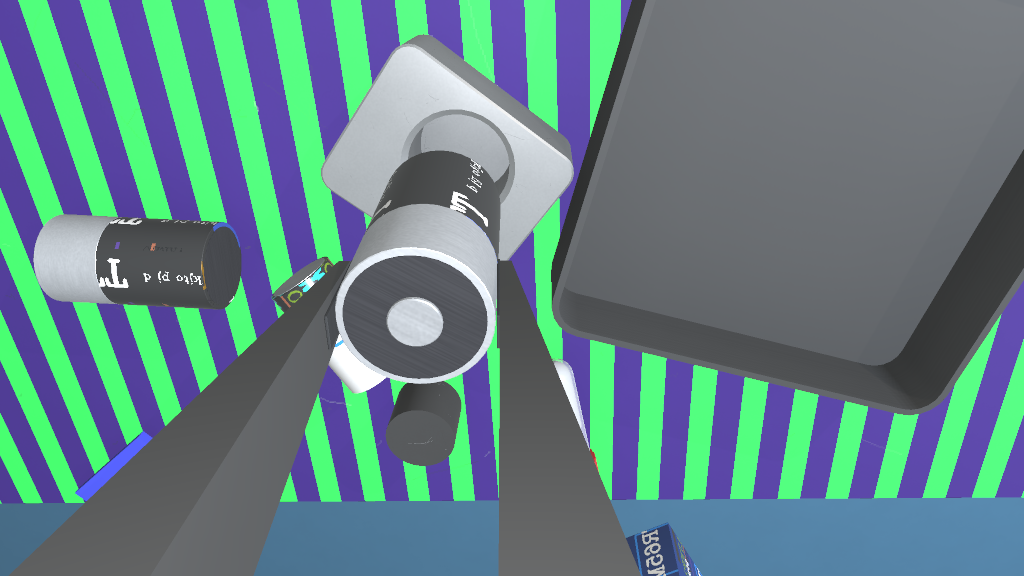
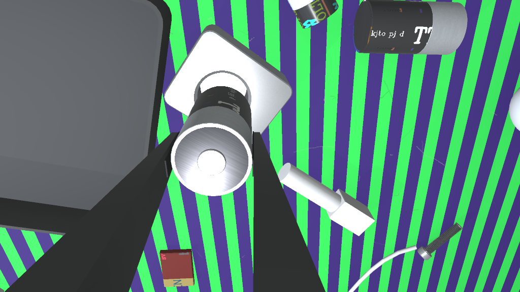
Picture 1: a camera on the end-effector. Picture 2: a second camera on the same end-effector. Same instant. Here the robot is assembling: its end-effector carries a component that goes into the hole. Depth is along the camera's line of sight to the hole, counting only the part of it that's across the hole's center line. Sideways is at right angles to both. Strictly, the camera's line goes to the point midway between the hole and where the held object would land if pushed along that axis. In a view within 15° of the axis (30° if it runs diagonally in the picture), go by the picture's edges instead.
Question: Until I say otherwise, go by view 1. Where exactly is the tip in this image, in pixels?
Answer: (442, 206)
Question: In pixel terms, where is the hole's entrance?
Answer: (457, 167)
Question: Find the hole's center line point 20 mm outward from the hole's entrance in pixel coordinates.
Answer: (449, 186)
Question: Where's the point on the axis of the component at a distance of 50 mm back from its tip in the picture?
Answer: (421, 293)
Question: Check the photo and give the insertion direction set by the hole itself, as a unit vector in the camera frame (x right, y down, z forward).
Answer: [0.05, -0.44, 0.90]
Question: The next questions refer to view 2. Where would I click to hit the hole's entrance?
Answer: (222, 98)
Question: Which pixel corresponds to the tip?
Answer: (222, 114)
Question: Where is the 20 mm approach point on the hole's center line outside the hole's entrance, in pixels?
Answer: (222, 109)
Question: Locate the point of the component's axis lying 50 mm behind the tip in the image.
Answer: (214, 150)
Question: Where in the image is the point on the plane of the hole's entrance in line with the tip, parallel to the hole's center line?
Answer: (223, 96)
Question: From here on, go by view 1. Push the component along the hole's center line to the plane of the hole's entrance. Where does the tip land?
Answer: (456, 173)
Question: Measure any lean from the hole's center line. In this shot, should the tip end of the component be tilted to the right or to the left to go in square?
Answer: It should be tilted to the right.
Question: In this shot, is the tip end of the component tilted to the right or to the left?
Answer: It's tilted to the left.
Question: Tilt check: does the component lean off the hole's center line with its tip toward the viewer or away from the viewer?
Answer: toward
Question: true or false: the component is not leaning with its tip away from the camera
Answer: true
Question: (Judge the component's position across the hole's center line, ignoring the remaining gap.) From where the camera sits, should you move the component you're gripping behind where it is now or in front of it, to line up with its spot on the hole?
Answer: In front
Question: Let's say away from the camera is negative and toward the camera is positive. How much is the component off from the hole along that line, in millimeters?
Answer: -2 mm
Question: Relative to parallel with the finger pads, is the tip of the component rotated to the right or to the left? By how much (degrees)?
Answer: right, 1°
